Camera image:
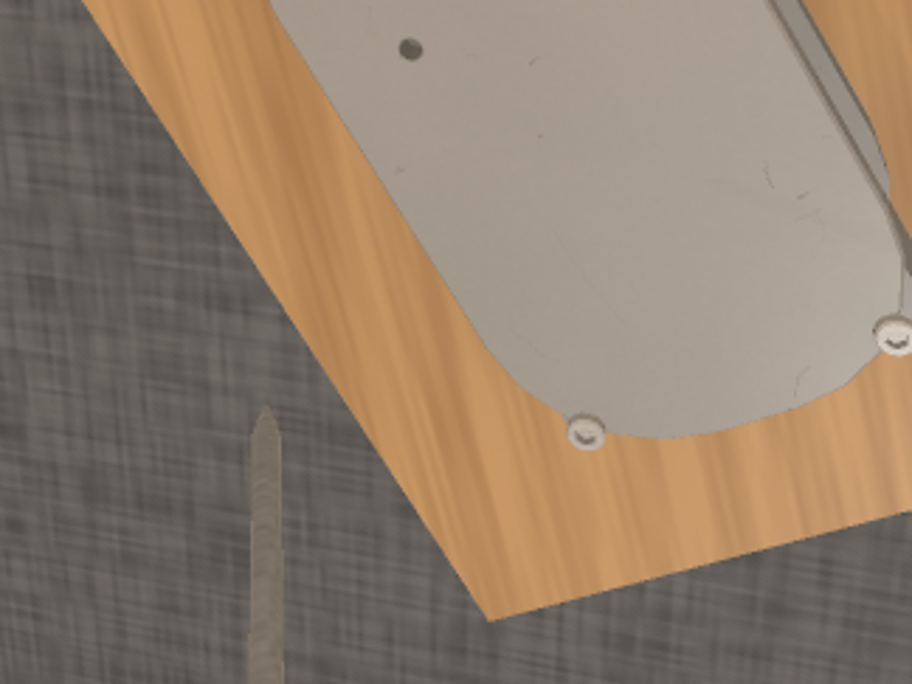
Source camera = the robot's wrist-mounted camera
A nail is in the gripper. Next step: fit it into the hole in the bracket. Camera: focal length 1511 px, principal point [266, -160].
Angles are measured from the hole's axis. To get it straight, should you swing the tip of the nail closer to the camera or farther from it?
closer
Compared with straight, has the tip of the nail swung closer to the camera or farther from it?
farther
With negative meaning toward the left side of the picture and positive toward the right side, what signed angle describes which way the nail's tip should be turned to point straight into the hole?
+14.8°
